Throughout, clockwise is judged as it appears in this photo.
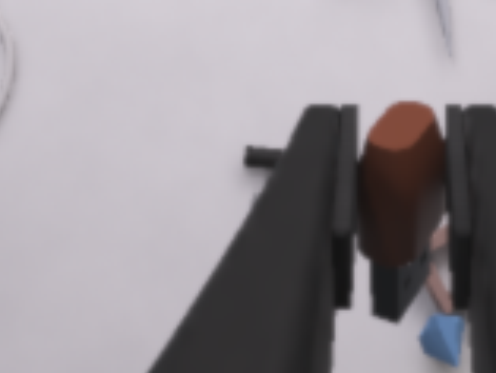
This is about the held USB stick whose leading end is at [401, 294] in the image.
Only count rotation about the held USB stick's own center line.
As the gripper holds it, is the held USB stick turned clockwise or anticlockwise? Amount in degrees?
26 degrees clockwise
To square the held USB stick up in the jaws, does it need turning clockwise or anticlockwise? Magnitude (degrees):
26 degrees anticlockwise
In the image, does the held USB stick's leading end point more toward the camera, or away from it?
away
